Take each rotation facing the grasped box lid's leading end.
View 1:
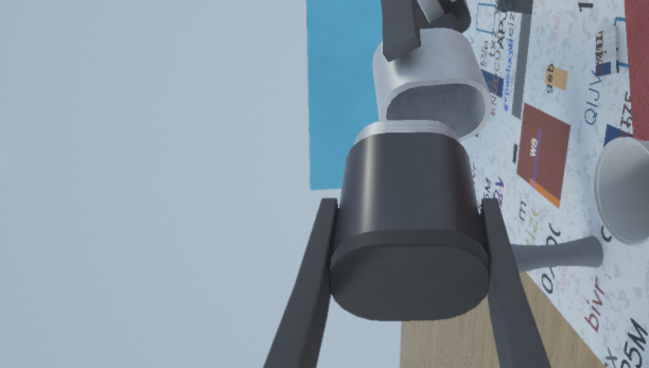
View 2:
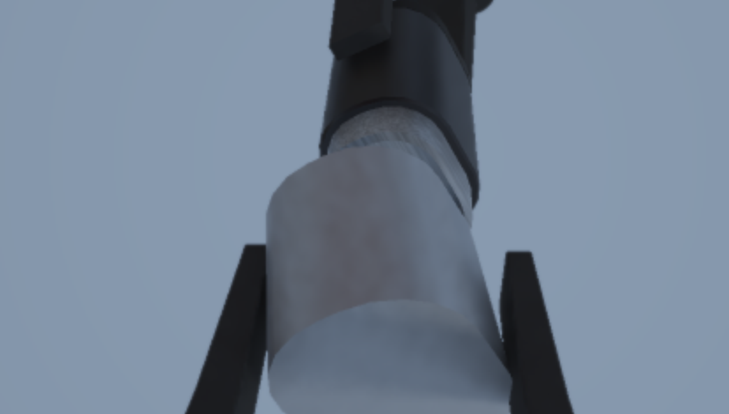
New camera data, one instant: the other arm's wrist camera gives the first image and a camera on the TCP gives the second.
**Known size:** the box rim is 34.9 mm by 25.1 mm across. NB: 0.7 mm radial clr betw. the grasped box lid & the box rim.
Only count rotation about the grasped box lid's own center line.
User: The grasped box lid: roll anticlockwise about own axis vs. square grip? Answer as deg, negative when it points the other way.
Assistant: -27
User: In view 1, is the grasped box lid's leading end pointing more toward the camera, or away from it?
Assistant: Toward
